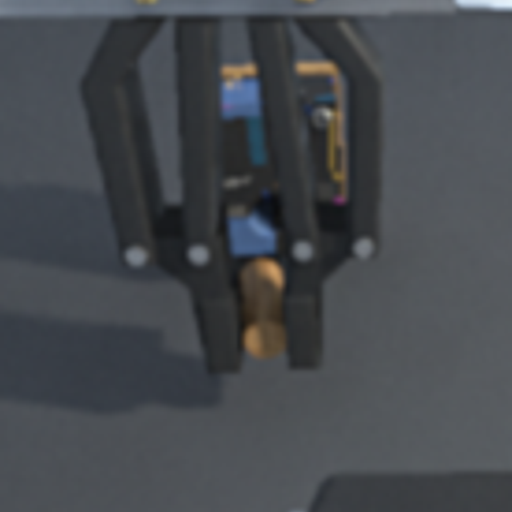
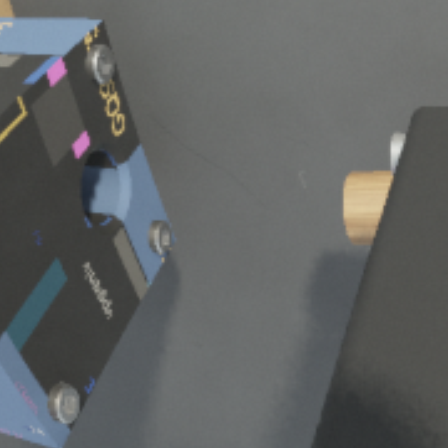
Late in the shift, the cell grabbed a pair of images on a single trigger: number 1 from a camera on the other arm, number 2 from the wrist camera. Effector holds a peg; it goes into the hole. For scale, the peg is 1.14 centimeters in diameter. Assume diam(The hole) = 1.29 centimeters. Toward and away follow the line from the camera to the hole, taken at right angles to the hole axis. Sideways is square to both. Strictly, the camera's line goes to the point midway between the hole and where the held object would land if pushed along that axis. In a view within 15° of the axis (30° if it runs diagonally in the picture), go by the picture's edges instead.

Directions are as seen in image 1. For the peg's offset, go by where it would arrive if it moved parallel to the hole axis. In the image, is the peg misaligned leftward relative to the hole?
Yes
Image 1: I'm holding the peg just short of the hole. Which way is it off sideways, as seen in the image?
Left.
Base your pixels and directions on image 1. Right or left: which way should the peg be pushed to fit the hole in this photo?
It should be pushed to the right.
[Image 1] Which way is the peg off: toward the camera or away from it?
Away from the camera, 2.3 mm.
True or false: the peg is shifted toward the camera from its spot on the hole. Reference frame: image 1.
False
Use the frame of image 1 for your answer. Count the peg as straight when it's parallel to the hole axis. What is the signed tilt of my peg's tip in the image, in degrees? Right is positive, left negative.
-3°
